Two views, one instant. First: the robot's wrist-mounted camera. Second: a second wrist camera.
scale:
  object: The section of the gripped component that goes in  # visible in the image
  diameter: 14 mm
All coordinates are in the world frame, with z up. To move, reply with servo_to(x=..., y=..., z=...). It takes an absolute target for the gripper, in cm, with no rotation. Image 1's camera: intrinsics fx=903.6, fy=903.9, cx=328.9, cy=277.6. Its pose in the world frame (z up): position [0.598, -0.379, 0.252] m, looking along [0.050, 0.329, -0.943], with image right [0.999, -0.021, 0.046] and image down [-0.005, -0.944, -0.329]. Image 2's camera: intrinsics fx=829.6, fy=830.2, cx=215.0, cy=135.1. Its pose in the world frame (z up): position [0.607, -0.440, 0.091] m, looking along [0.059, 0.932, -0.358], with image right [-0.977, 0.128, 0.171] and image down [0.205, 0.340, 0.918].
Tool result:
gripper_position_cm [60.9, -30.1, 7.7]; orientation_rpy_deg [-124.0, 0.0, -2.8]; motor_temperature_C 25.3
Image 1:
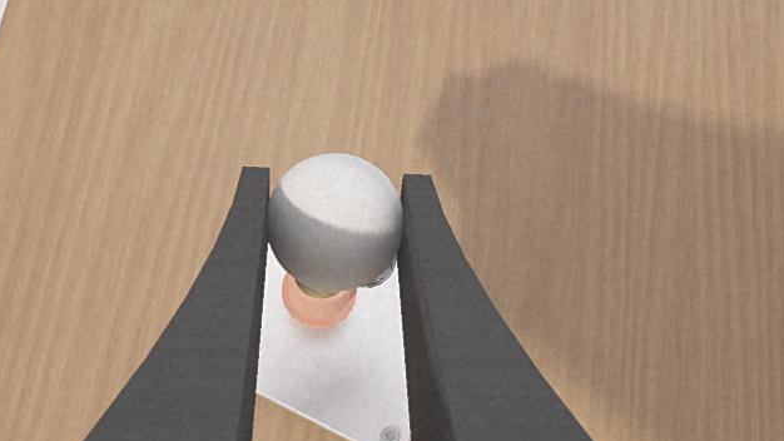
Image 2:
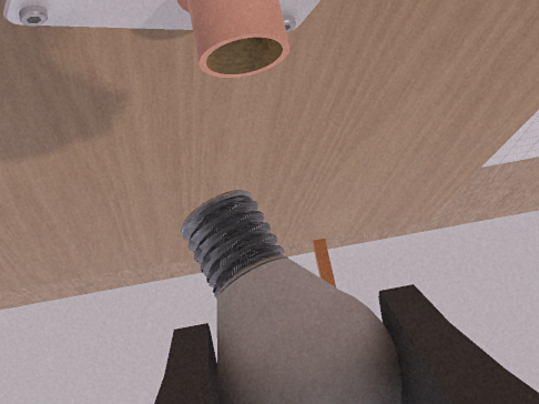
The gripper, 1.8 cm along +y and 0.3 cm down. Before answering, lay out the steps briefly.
Now at [60.9, -30.1, 7.7]
Move by [0.0, 1.8, -0.3]
x: 60.9 + 0.0 = 60.9
y: -30.1 + 1.8 = -28.3
z: 7.7 - 0.3 = 7.4
Answer: servo_to(x=60.9, y=-28.3, z=7.4)
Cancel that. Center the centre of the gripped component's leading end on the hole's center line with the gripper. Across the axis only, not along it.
servo_to(x=59.9, y=-29.3, z=7.7)
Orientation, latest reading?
[-124.0, 0.0, -2.8]
